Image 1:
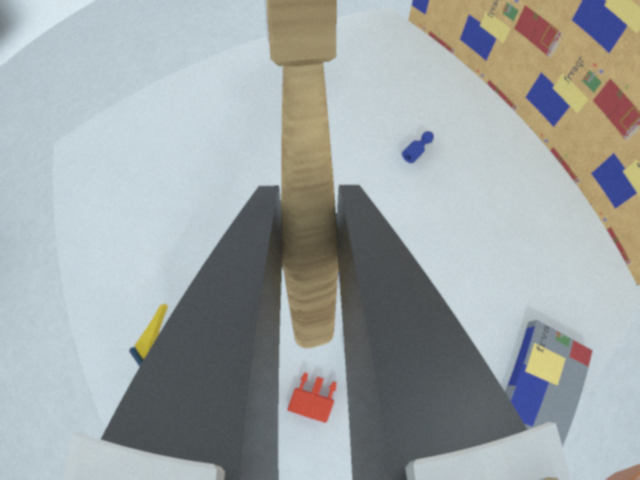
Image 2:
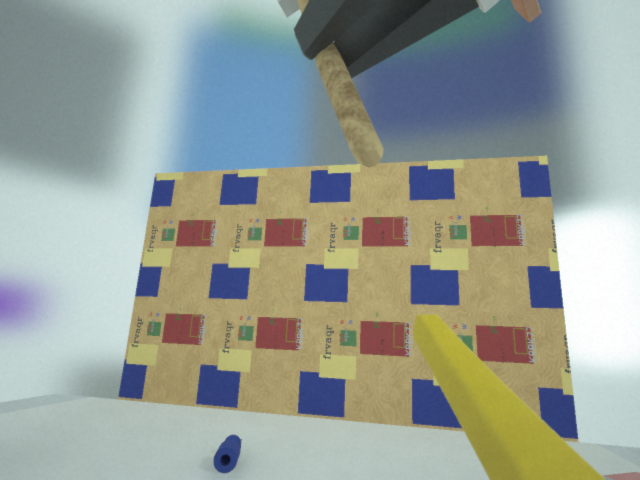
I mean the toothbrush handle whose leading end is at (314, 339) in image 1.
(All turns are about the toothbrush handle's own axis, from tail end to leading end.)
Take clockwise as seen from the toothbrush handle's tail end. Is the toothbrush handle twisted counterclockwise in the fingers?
yes
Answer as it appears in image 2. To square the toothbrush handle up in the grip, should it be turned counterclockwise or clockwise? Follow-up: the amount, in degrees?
counterclockwise, 15.7 degrees
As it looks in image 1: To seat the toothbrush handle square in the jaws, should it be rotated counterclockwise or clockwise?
clockwise
